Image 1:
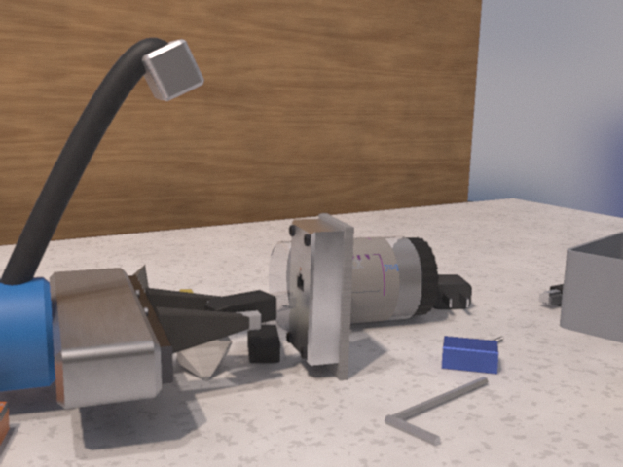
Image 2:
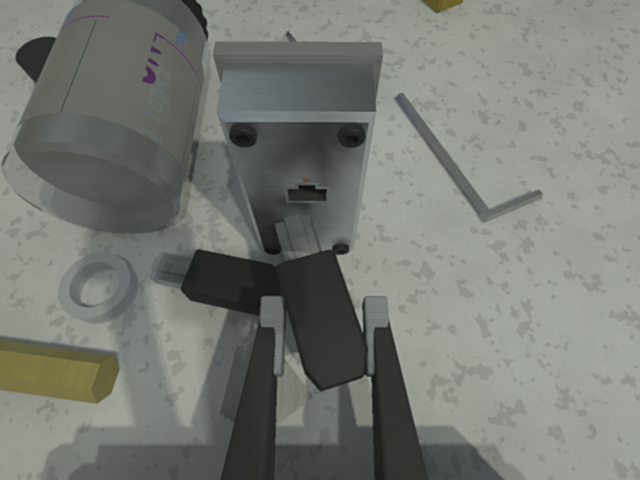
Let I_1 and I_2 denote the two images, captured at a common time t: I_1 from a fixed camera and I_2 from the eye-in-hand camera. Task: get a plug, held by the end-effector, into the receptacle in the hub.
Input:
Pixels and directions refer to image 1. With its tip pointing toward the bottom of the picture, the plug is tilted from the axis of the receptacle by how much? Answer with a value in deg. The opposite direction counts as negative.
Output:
-6

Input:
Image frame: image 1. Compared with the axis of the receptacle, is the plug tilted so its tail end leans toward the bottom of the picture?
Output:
yes

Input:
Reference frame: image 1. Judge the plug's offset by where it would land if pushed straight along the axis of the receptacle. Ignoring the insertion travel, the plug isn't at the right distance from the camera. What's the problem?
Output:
It's too far from the camera.

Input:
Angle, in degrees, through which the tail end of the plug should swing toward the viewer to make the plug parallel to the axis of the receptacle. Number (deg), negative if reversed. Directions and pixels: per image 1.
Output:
-16
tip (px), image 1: x=290, y=300
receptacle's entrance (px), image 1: x=300, y=283
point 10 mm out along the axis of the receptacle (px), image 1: x=283, y=284
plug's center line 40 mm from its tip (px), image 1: x=229, y=312
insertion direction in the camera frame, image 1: [0.94, -0.04, 0.33]
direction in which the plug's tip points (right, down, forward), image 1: [0.81, -0.11, 0.58]
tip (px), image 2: x=293, y=223
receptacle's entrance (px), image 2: x=307, y=195
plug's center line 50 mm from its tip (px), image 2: x=340, y=377
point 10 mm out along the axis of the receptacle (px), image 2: x=306, y=223
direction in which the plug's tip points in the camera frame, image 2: [-0.29, -0.86, 0.41]
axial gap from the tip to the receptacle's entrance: 0.0039 m
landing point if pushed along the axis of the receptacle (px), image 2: x=293, y=213
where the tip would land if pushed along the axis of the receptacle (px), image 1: x=297, y=299

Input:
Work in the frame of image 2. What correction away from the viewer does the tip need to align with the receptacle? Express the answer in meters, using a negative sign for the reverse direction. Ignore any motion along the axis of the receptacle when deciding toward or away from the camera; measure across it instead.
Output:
-0.0112
